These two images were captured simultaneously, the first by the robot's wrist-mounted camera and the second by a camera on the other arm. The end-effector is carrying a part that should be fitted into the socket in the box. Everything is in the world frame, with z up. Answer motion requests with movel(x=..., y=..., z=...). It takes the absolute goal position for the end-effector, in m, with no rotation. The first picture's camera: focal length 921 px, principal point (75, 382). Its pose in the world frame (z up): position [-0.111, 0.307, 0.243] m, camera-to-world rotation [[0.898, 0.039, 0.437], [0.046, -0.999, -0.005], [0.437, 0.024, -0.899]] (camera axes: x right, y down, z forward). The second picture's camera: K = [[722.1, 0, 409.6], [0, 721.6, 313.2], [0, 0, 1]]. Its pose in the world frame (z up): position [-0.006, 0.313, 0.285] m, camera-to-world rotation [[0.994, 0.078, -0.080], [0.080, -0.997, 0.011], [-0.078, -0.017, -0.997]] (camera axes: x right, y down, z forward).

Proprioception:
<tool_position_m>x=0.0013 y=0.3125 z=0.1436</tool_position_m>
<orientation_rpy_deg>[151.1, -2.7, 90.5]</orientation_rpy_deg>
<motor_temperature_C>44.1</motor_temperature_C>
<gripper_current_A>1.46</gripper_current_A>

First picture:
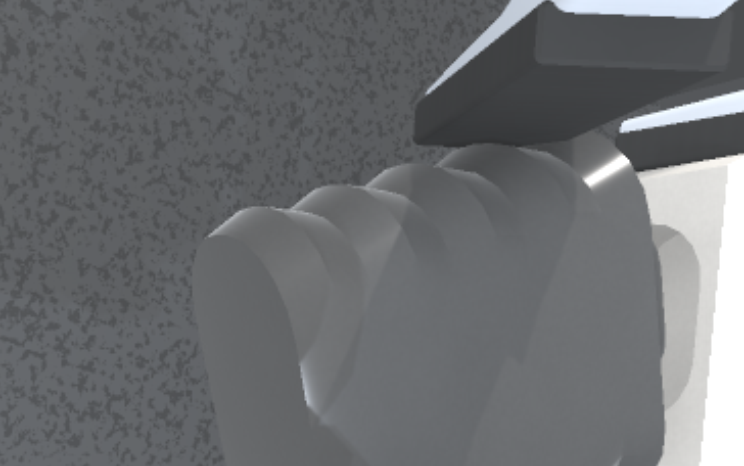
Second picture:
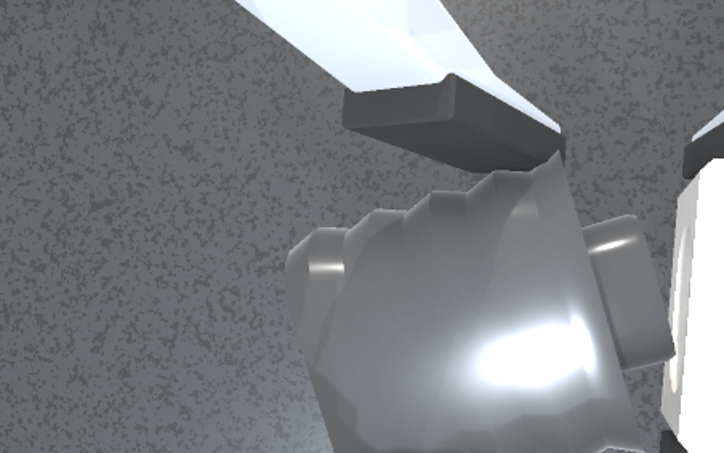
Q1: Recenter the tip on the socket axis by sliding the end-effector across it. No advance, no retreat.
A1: movel(x=0.0013, y=0.3087, z=0.1435)
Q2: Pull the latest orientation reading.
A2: [151.1, -2.7, 90.5]
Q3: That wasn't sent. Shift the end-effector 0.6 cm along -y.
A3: movel(x=0.0013, y=0.3065, z=0.1436)
